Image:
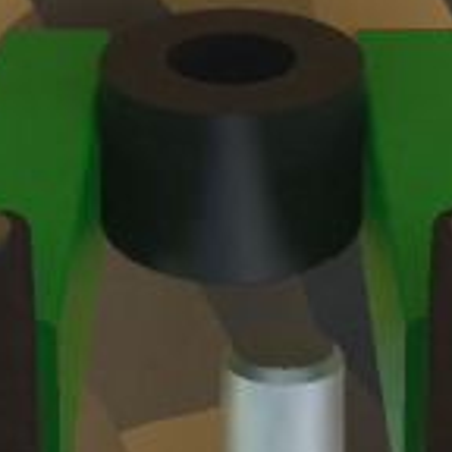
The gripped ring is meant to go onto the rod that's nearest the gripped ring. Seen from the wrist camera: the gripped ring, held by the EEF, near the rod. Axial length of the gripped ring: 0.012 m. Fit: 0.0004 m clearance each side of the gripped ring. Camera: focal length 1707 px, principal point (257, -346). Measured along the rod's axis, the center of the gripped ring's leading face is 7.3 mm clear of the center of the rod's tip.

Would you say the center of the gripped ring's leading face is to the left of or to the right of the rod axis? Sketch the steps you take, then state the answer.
Leading end at (231, 217), rod at (283, 347)
Gap along the axis ≈ 7.3 mm
Pushed straight on, it lands at (231, 321)
Its miss has a component of 52.3 px to the left
Scale that way ≈ 14.59 px/mm
Offset = 52.3 / 14.59 = 3.6 mm
Final answer: Left
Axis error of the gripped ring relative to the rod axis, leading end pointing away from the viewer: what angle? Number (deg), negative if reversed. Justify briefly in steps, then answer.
If it were straight, the gripped ring would be seen about 70° from end-on
It's seen about 62° from end-on
Its rear end leans 70 - 62 = 8° toward the viewer, so its leading end points away from the viewer
Final answer: 8
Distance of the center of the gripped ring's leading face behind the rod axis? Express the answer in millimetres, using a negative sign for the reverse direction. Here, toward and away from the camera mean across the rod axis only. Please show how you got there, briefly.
Leading end at (231, 217), rod at (283, 347)
Gap along the axis ≈ 7.3 mm
Pushed straight on, it lands at (231, 321)
Its miss has a component of 24.9 px away from the viewer
Scale that way ≈ 6.2 px/mm
Offset = 24.9 / 6.2 = 4.0 mm
Final answer: 4.0
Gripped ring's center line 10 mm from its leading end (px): (231, 82)
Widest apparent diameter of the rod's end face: 101 px
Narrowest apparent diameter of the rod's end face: 44 px
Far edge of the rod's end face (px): (282, 325)
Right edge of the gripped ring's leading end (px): (362, 218)
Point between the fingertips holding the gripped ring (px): (231, 109)
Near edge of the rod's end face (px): (283, 369)
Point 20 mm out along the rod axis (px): (285, 52)
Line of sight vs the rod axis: 66°
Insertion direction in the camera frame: [-0.01, 1.00, 0.03]
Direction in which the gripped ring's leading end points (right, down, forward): [0.00, 0.99, 0.17]
